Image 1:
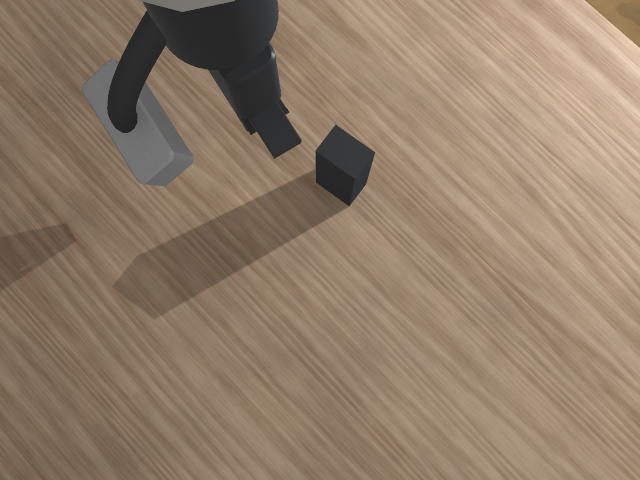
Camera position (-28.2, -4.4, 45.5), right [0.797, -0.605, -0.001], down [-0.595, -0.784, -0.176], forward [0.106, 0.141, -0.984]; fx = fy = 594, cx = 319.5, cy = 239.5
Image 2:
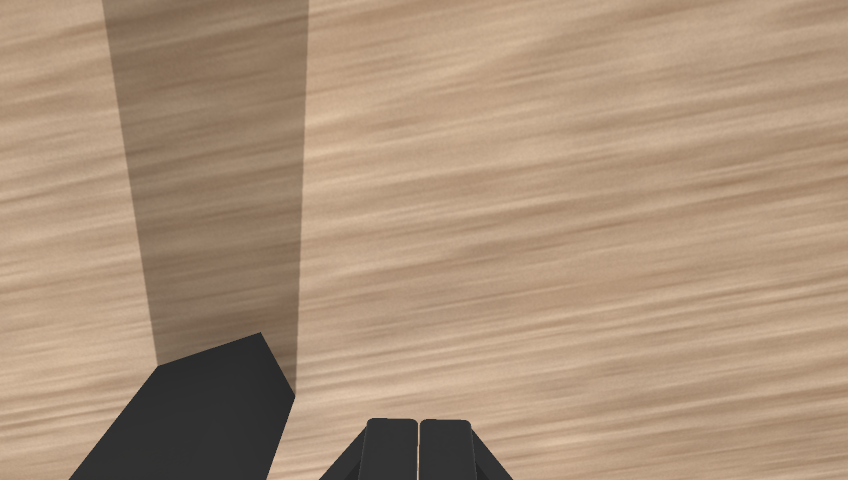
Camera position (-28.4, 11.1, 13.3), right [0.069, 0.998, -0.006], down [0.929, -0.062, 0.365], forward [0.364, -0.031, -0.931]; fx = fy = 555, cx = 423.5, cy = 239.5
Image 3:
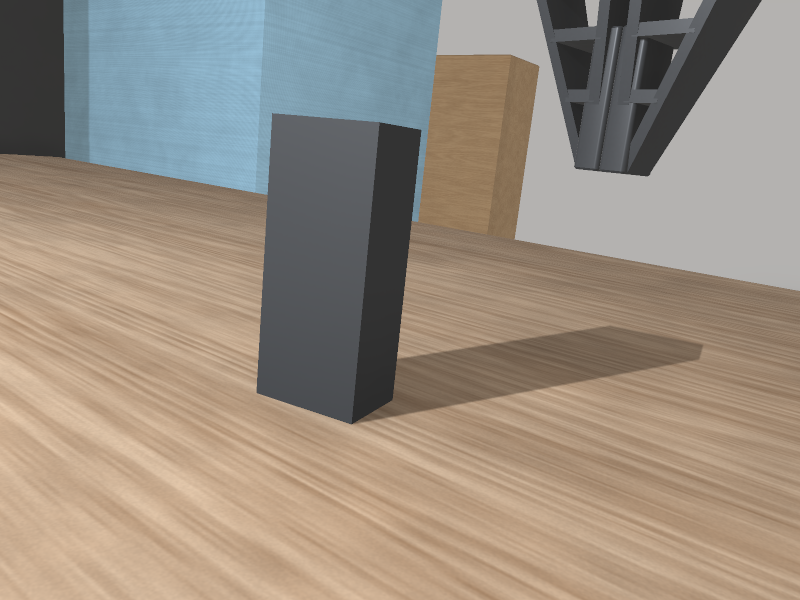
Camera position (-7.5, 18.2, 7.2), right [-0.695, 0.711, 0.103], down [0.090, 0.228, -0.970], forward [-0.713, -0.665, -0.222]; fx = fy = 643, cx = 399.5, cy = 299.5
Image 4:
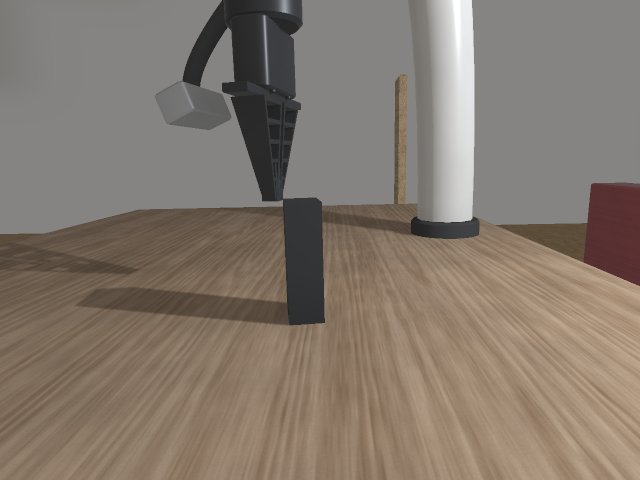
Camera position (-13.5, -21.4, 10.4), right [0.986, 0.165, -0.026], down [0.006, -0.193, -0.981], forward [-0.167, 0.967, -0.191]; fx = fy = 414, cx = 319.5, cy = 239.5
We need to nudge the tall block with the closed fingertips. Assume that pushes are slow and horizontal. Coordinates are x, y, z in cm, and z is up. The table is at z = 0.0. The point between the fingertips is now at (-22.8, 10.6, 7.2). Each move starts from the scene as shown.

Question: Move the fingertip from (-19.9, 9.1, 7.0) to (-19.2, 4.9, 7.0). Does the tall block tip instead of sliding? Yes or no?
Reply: Yes

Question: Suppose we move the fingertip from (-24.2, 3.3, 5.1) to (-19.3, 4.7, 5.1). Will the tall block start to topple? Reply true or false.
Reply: true

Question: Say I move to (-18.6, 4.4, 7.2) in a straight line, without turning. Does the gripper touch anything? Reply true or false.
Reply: true

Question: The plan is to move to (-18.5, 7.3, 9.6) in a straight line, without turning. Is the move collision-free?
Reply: Yes

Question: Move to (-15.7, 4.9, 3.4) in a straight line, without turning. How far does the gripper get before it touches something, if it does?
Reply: About 4.3 cm
